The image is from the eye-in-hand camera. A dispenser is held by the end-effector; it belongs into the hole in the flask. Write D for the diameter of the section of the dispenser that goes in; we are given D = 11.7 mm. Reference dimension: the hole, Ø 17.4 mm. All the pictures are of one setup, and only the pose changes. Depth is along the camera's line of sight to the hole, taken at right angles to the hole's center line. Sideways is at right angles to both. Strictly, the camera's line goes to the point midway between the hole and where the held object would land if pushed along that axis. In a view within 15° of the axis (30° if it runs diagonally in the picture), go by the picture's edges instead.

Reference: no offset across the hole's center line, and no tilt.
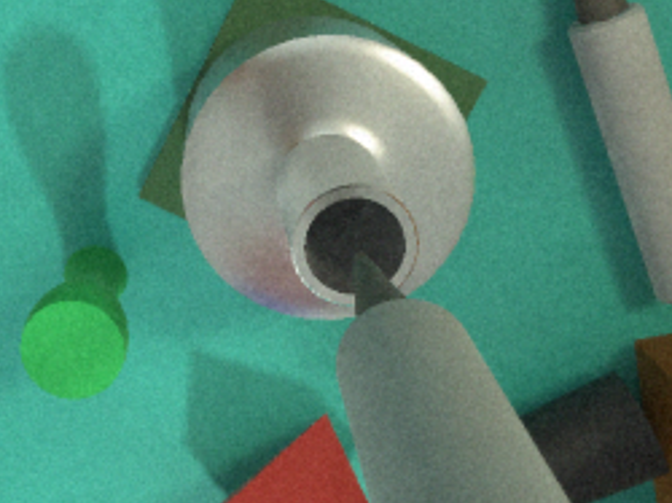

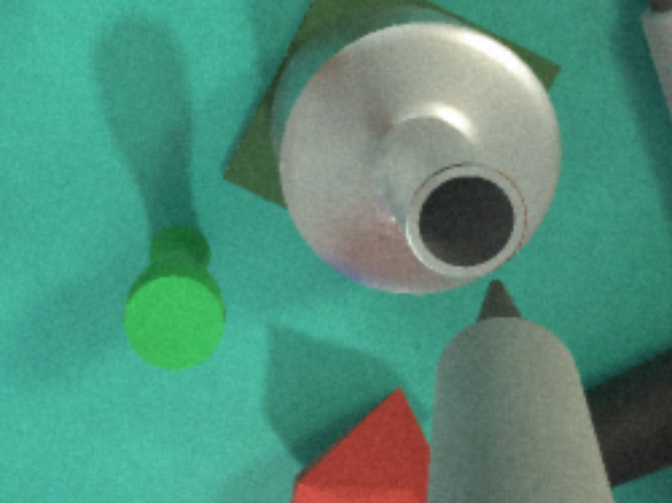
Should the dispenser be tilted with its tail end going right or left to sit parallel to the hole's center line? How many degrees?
Right, 12°
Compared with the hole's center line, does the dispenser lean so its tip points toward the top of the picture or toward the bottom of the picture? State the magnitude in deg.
Down, 3°
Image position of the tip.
[496, 285]
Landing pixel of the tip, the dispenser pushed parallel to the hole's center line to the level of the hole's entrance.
[465, 244]

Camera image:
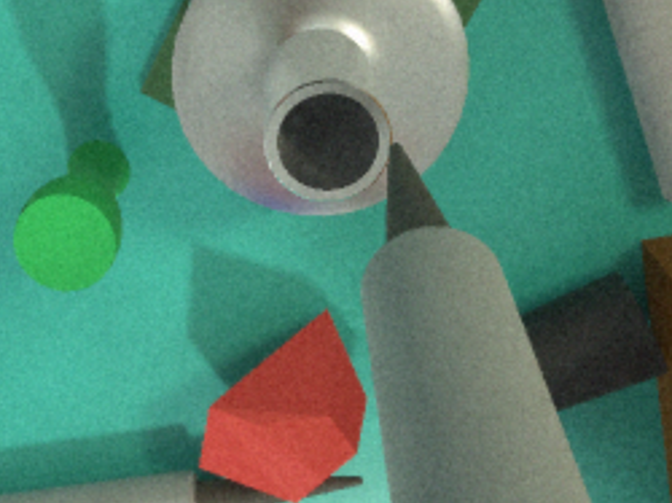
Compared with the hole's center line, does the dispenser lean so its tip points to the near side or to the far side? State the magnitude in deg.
Near side, 5°
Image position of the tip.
[395, 149]
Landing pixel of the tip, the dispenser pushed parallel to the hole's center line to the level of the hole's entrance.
[389, 130]

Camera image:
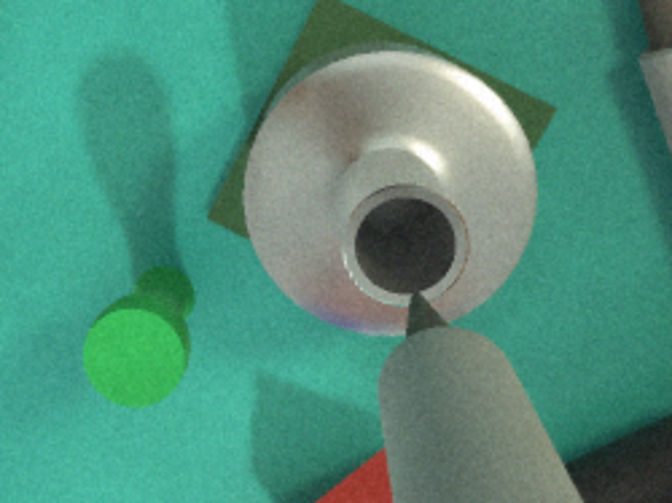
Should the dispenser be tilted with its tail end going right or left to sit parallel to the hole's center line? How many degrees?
0°
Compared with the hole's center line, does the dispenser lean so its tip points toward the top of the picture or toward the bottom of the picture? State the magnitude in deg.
0°
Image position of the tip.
[416, 299]
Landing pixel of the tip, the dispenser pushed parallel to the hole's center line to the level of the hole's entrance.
[411, 284]

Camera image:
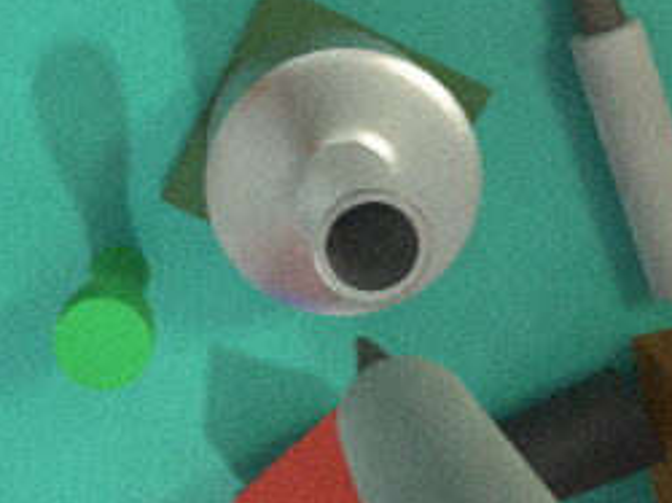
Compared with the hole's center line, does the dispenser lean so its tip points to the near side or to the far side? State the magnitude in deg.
Far side, 8°
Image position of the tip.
[362, 342]
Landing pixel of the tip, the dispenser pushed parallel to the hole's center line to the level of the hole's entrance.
[346, 297]

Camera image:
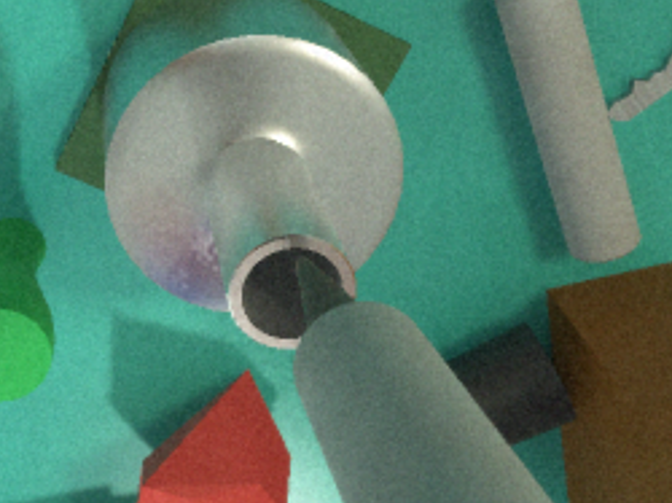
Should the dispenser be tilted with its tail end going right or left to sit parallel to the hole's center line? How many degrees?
Left, 3°
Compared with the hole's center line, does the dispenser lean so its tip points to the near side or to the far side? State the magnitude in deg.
Far side, 9°
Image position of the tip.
[302, 262]
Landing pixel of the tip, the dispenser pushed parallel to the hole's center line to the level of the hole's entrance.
[301, 261]

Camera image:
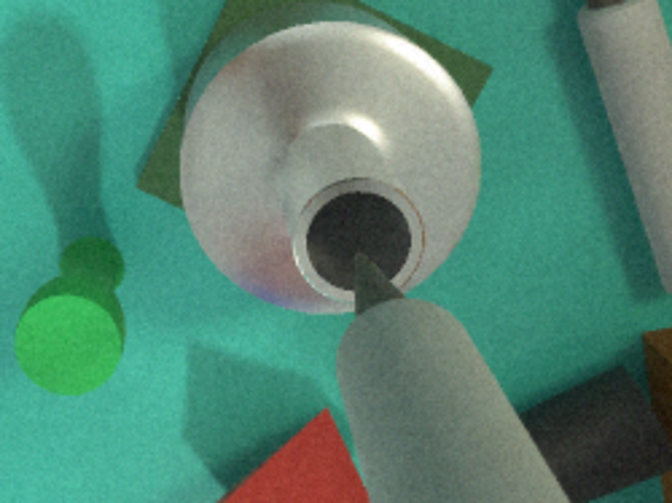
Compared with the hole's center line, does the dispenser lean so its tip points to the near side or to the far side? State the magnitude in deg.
Far side, 1°
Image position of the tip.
[360, 258]
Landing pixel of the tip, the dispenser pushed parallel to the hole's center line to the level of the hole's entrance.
[359, 256]
